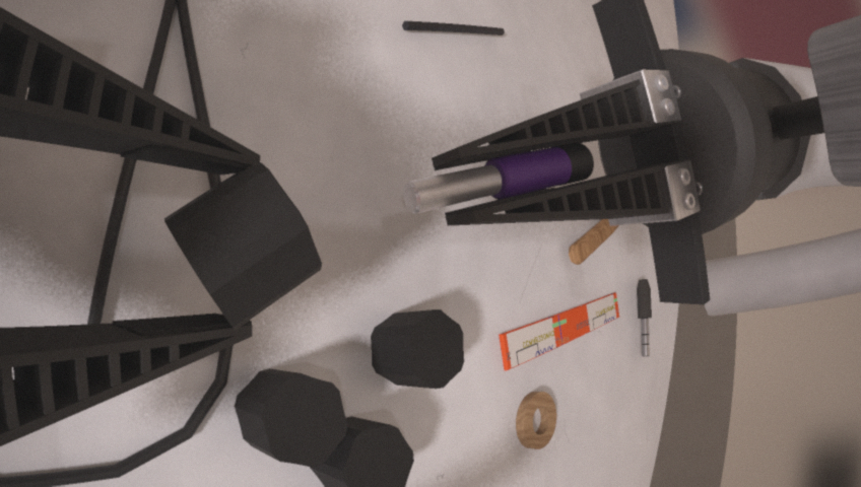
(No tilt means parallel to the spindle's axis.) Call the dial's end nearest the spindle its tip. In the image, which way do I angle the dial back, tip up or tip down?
Tip down
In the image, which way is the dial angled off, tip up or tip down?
Tip up
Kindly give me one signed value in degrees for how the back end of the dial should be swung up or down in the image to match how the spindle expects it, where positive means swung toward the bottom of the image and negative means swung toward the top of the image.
-18.6°
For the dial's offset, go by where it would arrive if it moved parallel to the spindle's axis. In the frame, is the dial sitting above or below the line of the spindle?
Above
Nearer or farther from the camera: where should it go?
nearer
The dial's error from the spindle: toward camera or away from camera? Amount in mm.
Away from camera, 4 mm.
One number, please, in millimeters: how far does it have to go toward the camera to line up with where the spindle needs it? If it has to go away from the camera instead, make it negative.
+4 mm
